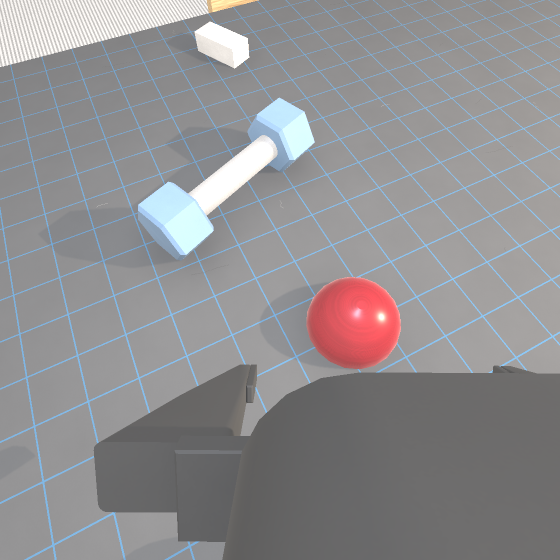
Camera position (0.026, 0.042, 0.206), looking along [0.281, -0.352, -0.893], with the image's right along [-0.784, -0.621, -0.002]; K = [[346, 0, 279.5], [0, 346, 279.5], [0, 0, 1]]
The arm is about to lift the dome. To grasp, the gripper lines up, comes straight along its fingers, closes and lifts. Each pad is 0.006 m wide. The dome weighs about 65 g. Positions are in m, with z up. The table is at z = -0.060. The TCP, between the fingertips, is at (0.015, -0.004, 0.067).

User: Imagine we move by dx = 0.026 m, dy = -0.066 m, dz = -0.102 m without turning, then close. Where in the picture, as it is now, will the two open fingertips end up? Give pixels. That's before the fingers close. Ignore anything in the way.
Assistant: (295, 310) and (419, 310)

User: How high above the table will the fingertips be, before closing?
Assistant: 0.025 m

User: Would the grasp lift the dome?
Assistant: No.
